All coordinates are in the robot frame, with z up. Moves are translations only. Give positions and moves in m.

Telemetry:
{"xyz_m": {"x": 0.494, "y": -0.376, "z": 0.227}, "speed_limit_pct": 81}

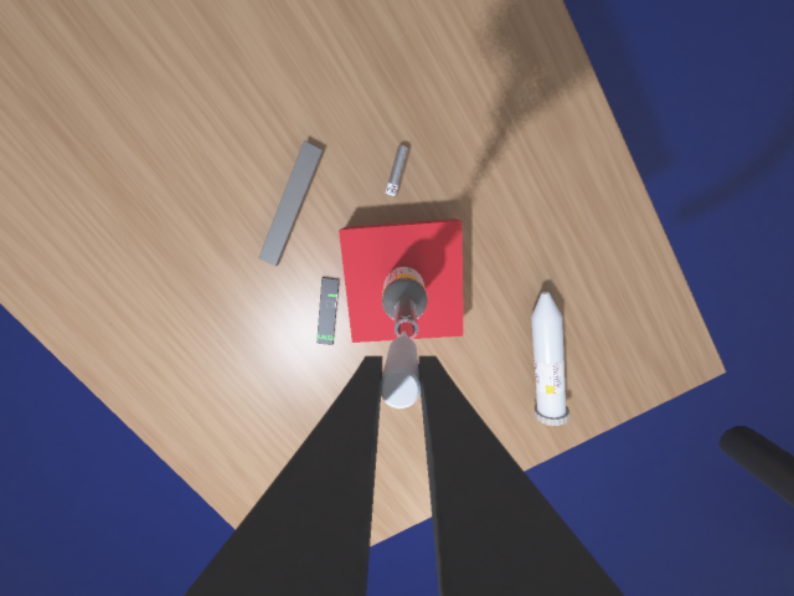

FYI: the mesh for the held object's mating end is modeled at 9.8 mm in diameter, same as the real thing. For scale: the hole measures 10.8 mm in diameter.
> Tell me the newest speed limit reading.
81%
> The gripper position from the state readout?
{"x": 0.494, "y": -0.376, "z": 0.227}
